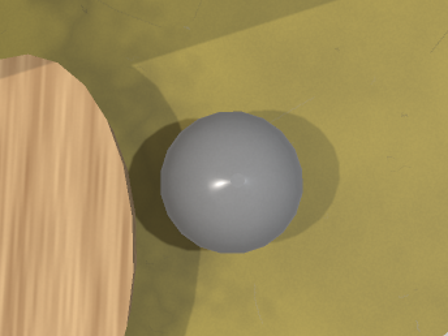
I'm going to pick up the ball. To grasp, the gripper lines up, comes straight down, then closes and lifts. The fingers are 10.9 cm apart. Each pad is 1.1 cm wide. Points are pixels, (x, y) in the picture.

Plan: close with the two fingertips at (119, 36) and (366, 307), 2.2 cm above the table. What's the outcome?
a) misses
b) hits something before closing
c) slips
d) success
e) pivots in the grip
d
